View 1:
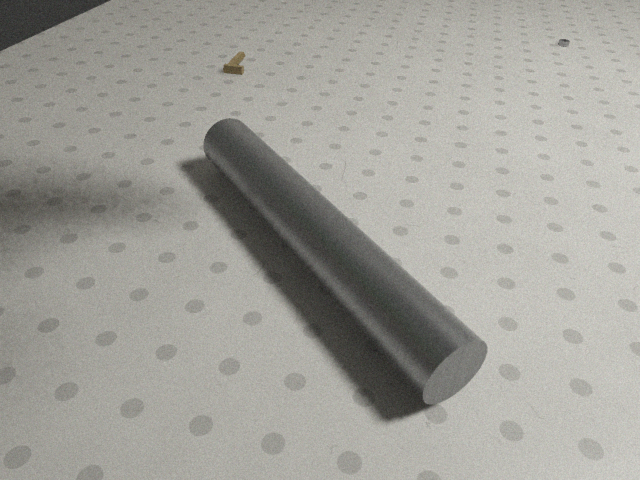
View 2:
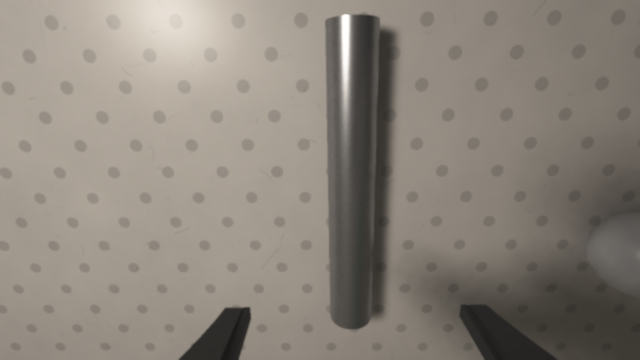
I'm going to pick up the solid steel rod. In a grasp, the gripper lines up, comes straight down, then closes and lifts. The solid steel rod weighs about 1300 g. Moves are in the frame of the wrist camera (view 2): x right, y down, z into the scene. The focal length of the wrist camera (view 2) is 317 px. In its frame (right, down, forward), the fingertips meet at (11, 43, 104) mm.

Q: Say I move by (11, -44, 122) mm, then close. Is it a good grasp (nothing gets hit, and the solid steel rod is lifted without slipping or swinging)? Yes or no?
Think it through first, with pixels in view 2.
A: Open fingertips: (303, 179) and (398, 177)
Their height above the table: 6 mm
Way in: clear.
The fingers overlap it by 26 mm from their tips.
Width at the pads: 31 mm
Once gripped, the pads press on it head-on.
Weight: about 1300 g
Center of mass: (351, 188), 4 mm horizontally from the middle of where it's gripped
The pads can hold that.
Answer: Yes

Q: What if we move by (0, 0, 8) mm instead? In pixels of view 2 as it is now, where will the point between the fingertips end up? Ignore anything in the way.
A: (352, 301)

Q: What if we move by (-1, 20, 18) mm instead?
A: (347, 343)
